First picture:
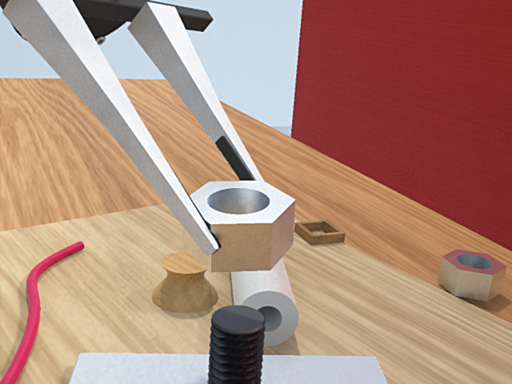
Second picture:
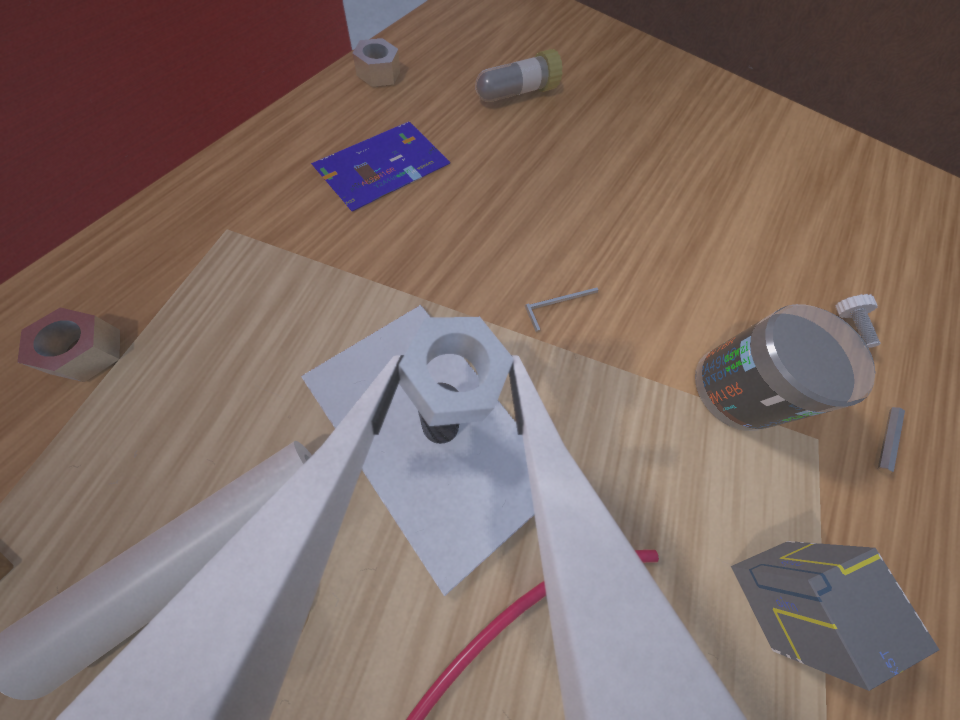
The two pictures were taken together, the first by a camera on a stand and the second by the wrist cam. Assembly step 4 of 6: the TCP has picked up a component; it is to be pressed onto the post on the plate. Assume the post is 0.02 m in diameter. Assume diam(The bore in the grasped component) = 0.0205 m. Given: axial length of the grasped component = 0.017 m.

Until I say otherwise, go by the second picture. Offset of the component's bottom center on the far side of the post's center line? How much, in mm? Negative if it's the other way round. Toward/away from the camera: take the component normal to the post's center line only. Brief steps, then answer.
The second picture: bottom at (451, 379), post at (440, 403)
The first picture: bottom at (238, 246), post at (238, 317)
Let g be the gap along the axis, d the offset away from the second picture's camera, and s the offset to the right in the second picture
s ≈ 3.9 mm
In the second picture it looks 8.2 mm out along the axis: 0.27 g + 0.96 d - 0.04 s = 8.2
In the first picture it looks 23.2 mm out along the axis: 0.87 g - 0.27 d - 0.42 s = 23.2
Solving: g = 28.7 mm, d = 0.6 mm
Answer: +0.6
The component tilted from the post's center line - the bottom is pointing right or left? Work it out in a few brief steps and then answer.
Bottom at (451, 379)
10 mm back along its center line: (455, 369)
If it were straight, that would be at (451, 369)
The difference has a component of 3.5 px right
At about 3.0 px/mm, that's 3.5 / 3.0 = 1.2 mm
Its top leans asin(1.2 / 10) = 7° that way, so its bottom points left
Answer: Left
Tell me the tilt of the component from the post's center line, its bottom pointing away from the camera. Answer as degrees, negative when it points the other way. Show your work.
Bottom at (451, 379)
10 mm back along its center line: (455, 369)
If it were straight, that would be at (451, 369)
The difference has a component of 0.4 px away from the camera
At about 2.8 px/mm, that's 0.4 / 2.8 = 0.1 mm
Its top leans asin(0.1 / 10) = 1° that way, so its bottom points towards the camera
Answer: -1
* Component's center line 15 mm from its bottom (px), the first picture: (238, 206)
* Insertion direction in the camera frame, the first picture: [-0.07, 0.95, 0.31]
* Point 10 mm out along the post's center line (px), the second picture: (440, 396)
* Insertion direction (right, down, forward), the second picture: [-0.09, 0.38, 0.92]
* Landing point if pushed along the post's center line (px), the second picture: (449, 402)
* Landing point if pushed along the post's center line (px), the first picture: (233, 322)
